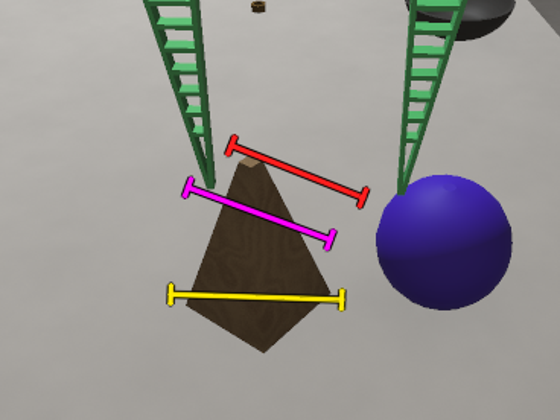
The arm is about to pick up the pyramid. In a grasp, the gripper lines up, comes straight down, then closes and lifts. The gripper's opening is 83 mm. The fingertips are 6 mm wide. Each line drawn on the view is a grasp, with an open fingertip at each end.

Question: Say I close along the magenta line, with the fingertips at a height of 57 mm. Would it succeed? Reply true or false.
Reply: true
